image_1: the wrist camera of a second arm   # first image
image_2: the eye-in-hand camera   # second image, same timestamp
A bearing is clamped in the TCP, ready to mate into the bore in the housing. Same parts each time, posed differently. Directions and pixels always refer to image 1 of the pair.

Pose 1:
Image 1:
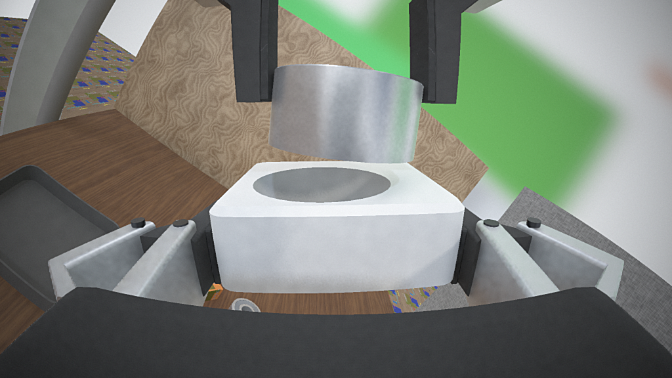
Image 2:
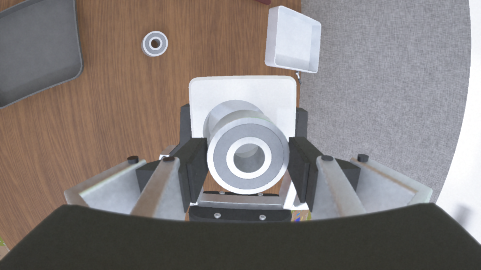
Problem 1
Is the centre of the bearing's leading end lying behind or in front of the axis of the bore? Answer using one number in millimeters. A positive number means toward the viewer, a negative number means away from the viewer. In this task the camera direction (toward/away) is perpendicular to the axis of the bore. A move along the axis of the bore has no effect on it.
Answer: 3.8
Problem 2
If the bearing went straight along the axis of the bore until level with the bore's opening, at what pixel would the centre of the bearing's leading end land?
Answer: [341, 184]
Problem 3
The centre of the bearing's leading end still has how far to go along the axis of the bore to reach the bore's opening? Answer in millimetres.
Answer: 10.8 mm

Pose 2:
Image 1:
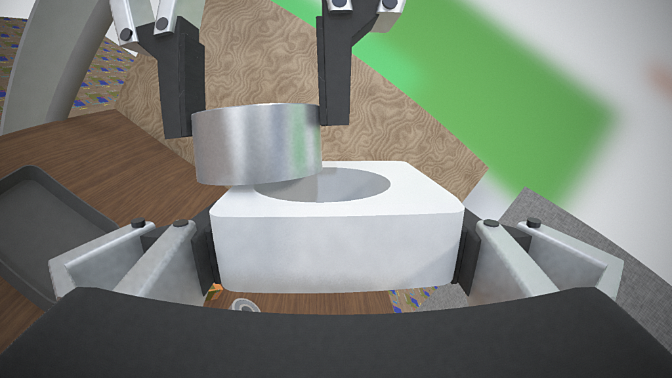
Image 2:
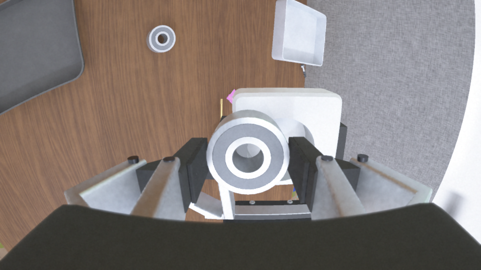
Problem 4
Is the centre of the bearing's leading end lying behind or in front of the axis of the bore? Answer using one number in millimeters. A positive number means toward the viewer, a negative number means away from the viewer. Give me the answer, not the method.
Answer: -7.9
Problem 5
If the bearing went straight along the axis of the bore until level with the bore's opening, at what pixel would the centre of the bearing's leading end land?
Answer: [259, 177]
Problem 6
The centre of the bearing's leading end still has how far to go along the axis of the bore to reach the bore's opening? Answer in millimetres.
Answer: 1.7 mm

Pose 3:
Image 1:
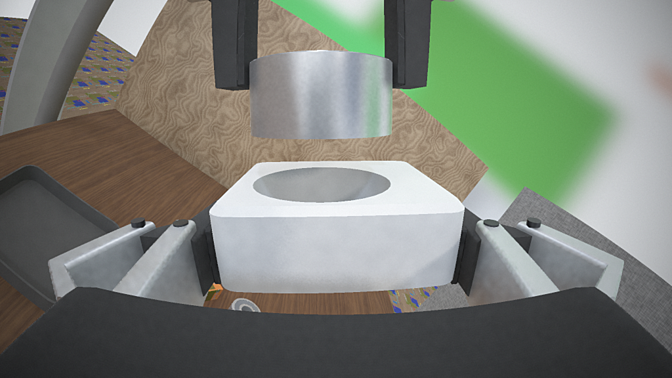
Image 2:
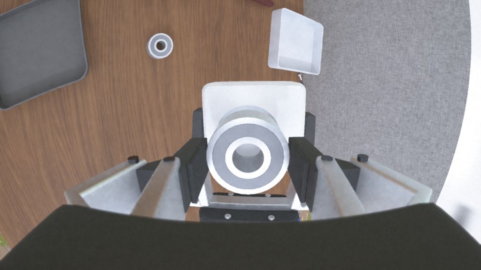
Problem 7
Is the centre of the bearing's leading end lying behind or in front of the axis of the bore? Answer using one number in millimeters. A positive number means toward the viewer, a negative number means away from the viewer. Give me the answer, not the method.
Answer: 0.0
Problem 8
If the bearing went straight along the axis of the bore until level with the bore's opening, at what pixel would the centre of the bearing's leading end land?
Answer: [321, 181]
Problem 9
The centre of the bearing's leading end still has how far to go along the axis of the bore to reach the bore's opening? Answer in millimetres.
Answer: 15.2 mm

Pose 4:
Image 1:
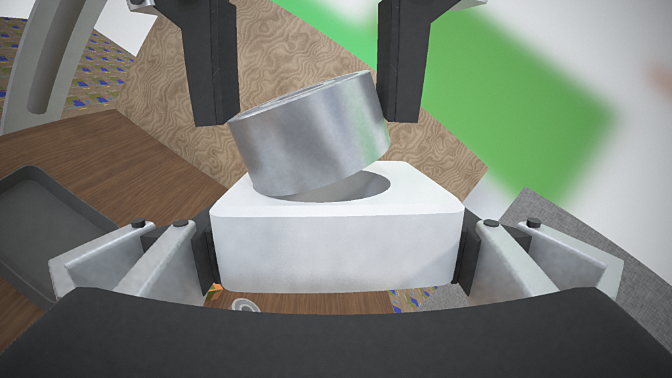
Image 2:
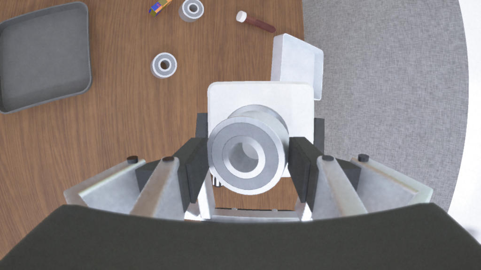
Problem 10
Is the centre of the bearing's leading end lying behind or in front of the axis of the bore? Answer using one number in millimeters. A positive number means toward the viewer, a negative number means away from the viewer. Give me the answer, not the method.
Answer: 3.3
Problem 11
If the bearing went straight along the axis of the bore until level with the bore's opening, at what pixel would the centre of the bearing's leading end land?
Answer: [321, 183]
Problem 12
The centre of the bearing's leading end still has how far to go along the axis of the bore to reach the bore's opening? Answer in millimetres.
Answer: 7.2 mm

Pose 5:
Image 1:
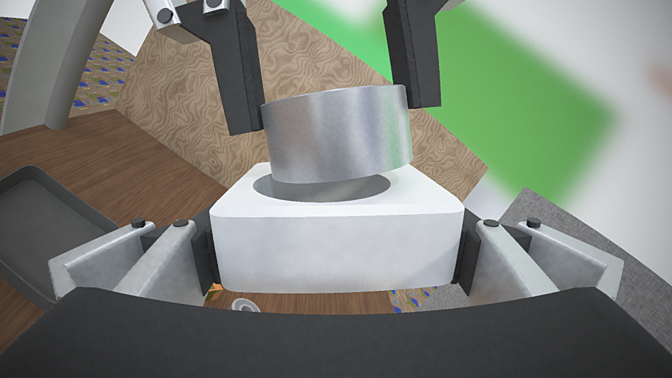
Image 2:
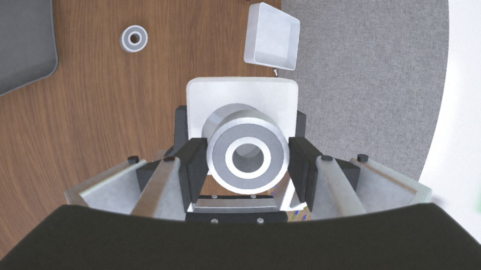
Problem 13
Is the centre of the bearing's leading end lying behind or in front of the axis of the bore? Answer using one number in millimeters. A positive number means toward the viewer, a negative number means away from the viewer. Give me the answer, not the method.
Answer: 2.3
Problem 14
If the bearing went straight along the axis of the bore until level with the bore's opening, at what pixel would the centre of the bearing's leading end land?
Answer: [342, 182]
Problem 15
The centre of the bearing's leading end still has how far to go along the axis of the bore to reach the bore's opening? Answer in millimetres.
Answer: 5.7 mm
